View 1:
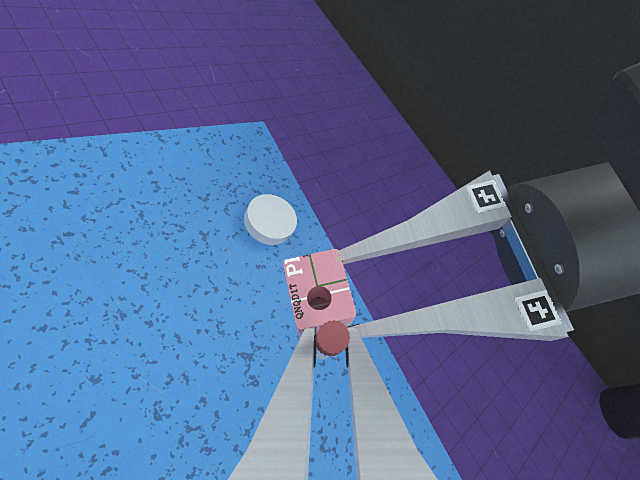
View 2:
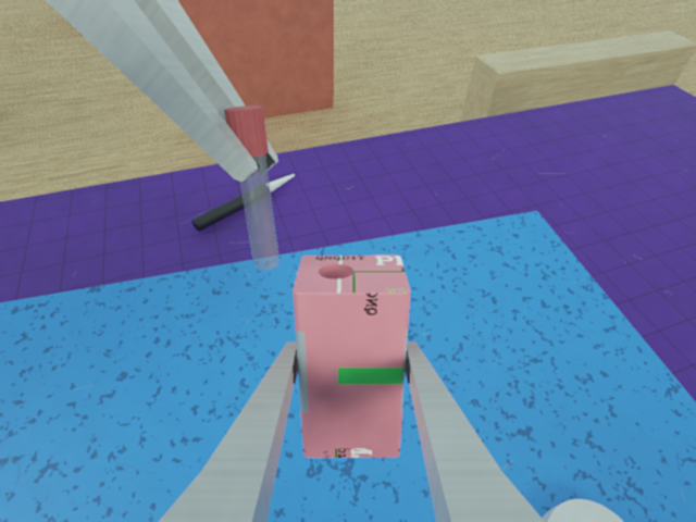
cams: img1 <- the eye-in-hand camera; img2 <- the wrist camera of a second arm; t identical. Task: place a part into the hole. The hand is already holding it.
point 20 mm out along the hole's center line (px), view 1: (319, 286)
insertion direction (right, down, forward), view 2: [0.00, 0.92, 0.40]
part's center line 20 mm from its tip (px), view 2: (258, 206)
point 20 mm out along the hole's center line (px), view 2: (335, 210)
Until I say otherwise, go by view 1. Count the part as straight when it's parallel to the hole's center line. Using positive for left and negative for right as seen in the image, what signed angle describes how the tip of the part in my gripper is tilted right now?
3°
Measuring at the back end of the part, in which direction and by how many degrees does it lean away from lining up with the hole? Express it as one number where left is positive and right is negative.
-3°
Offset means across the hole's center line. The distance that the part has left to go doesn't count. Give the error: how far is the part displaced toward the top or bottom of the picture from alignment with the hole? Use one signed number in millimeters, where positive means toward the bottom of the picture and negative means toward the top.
+23.0 mm
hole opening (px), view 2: (336, 271)
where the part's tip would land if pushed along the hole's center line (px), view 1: (322, 349)
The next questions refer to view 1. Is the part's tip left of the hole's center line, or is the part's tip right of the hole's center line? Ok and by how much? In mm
1.3 mm right
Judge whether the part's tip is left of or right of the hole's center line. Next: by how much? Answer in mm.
1.3 mm right
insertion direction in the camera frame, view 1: [-0.02, 0.39, 0.92]
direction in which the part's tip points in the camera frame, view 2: [0.04, 0.89, 0.45]
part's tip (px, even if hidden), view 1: (322, 349)
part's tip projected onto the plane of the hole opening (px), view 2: (267, 265)
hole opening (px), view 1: (319, 297)
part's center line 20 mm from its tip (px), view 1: (326, 345)
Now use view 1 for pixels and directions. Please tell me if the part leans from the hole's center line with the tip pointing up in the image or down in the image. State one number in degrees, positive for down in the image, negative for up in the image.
-2
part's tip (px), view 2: (267, 264)
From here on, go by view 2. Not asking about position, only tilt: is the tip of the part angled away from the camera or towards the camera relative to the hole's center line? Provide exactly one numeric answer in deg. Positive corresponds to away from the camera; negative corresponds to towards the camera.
+2
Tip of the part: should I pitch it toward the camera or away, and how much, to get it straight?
Toward, 2°
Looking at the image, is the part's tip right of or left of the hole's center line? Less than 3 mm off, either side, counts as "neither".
left
